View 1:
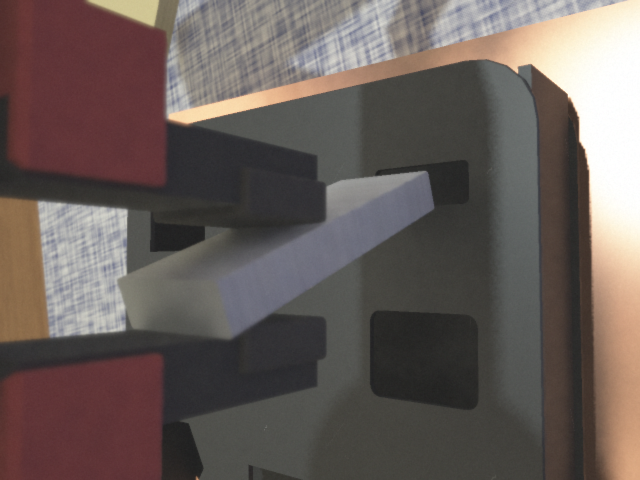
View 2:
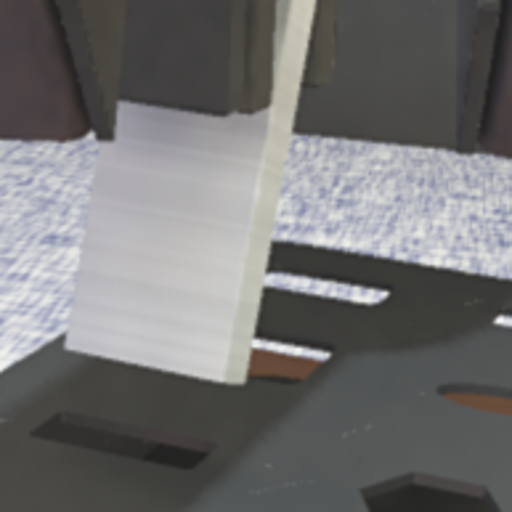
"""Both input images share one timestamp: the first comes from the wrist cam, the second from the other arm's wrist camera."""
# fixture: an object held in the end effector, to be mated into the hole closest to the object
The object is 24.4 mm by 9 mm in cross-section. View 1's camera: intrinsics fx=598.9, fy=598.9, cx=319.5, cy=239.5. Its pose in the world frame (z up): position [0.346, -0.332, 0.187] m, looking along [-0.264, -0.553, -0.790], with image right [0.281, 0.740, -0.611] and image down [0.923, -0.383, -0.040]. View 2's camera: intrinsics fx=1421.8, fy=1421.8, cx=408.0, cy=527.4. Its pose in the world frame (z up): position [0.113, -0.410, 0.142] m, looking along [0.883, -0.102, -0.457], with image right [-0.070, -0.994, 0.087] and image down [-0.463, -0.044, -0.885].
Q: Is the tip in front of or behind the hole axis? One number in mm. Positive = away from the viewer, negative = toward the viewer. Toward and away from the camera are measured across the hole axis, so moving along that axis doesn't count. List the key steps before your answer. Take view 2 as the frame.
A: View 2: tip at [154, 366], hole at [124, 439]
View 1: tip at [384, 194], hole at [419, 185]
Let g be the gap along the axis, d the offset away from view 2's camera, and s the offset to the right in view 2
s ≈ 4.3 mm
In view 2 it looks 10.4 mm out along the axis: 0.91 g + 0.41 d = 10.4
In view 1 it looks 7.4 mm out along the axis: 0.49 g - 0.59 d + 0.64 s = 7.4
Solving: g = 10.9 mm, d = 1.2 mm
Answer: +1.2
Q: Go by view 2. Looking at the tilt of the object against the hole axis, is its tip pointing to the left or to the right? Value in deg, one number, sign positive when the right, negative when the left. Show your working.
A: Tip at [154, 366]
30 mm back along its center line: [192, 152]
If it were straight, that would be at [156, 152]
The difference has a component of 38.5 px to the right
At about 7.5 px/mm, that's 38.5 / 7.5 = 5.1 mm
Its back end leans asin(5.1 / 30) = 10° that way, so its tip points to the left
Answer: -10
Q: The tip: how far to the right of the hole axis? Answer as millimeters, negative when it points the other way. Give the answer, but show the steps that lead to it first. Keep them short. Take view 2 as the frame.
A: Tip at [154, 366], hole at [124, 439]
Gap along the axis ≈ 10.9 mm
Pushed straight in, it lands at [154, 436]
Its miss has a component of 30.5 px to the right
Scale that way ≈ 7.06 px/mm
Offset = 30.5 / 7.06 = 4.3 mm
Answer: +4.3
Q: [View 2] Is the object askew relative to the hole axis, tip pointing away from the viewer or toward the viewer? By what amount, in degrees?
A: toward, 19°
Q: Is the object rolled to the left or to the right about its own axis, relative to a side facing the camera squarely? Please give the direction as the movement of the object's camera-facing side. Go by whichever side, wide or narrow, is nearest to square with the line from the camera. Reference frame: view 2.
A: left
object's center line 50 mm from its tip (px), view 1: [238, 271]
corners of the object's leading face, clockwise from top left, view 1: [338, 180], [427, 170], [434, 209], [346, 215]
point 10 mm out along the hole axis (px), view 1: [398, 181]
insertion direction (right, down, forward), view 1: [0.61, 0.04, 0.79]
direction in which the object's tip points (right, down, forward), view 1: [0.58, -0.32, 0.75]
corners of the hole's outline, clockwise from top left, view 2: [25, 435], [61, 410], [221, 443], [191, 470]
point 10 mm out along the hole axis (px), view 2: [123, 374]
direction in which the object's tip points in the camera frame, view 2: [-0.20, 0.97, 0.12]
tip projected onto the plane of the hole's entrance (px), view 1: [407, 198]
